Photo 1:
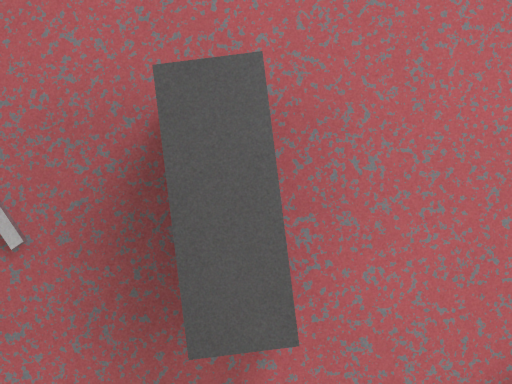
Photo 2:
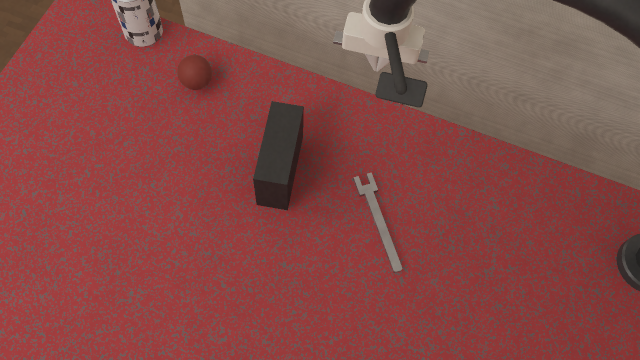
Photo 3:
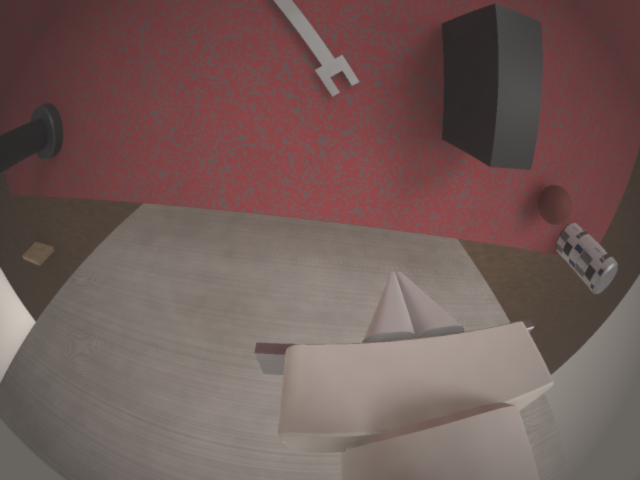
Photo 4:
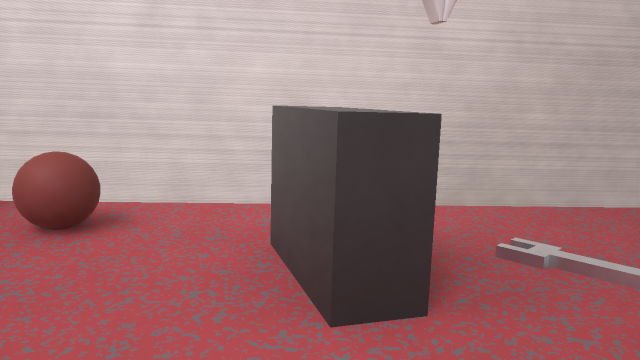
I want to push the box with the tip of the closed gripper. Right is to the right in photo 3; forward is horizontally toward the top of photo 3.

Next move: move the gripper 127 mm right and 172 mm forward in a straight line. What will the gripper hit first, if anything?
Nothing
